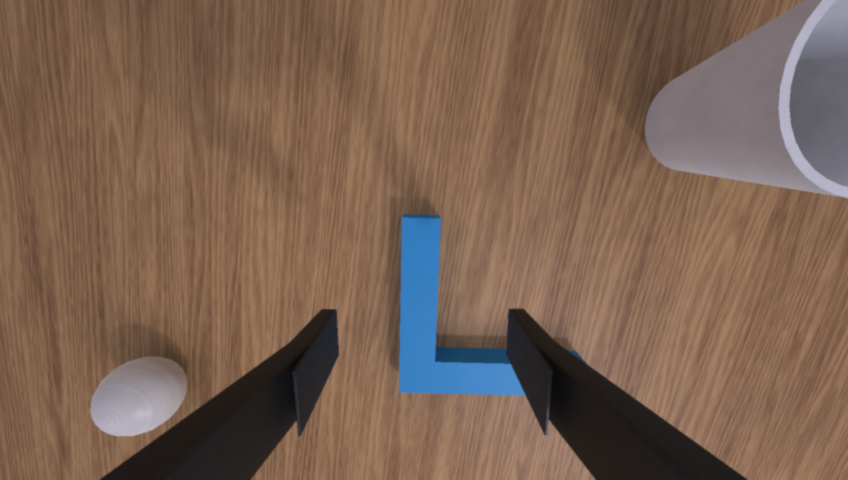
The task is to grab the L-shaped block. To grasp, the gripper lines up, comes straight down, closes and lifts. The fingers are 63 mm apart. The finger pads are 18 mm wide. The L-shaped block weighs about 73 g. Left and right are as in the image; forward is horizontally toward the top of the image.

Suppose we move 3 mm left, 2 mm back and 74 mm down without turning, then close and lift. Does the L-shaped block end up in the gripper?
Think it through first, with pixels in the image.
Open fingertips: [365, 275] and [469, 274]
Their height above the table: 11 mm
Way in: clear.
The fingers overlap it by 7 mm from their tips.
Width at the pads: 21 mm
Once gripped, the pads press on it head-on.
Weight: about 73 g
Center of mass: [460, 336], 49 mm horizontally from the middle of where it's gripped
The pads can hold that.
Answer: Yes

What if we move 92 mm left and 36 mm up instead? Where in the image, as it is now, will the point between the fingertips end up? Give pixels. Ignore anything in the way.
[65, 400]

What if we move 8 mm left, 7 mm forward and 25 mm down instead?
[403, 290]

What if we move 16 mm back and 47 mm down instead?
[422, 316]

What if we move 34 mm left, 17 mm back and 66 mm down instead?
[364, 304]
